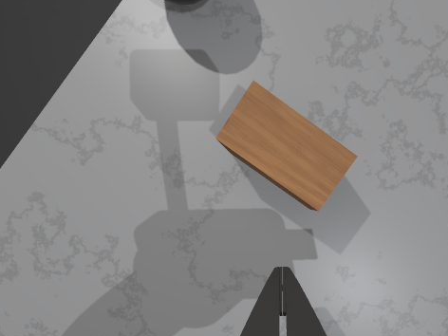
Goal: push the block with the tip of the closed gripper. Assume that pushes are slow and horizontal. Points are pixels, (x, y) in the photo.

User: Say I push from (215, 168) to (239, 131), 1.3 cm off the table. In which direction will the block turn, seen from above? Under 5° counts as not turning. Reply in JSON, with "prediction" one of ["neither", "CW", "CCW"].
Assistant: {"prediction": "CW"}
